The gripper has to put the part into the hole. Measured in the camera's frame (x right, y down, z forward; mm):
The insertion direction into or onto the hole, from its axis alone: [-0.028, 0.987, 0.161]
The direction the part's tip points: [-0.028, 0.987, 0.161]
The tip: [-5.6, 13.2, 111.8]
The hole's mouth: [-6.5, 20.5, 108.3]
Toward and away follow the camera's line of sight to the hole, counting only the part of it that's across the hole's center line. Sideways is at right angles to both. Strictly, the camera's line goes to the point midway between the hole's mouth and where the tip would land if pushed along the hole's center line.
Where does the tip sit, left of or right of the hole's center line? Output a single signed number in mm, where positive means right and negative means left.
+0.9
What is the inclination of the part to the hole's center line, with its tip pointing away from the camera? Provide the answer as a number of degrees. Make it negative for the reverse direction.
0
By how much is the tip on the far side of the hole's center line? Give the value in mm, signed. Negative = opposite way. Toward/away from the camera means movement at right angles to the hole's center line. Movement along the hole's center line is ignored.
+4.6
